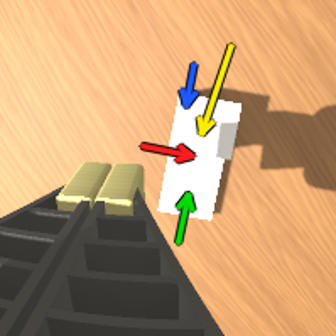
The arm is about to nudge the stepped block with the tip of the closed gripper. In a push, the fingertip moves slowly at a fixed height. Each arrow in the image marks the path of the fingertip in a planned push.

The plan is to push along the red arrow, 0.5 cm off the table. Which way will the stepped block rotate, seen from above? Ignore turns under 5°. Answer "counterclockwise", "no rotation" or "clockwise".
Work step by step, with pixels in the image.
The push goes from [142, 146] to [192, 156].
In the image, it goes mostly right.
The center of mass is at [199, 142].
The push's line passes below the center of mass.
Pushing right, below the center of mass, turns it counterclockwise.
Answer: counterclockwise
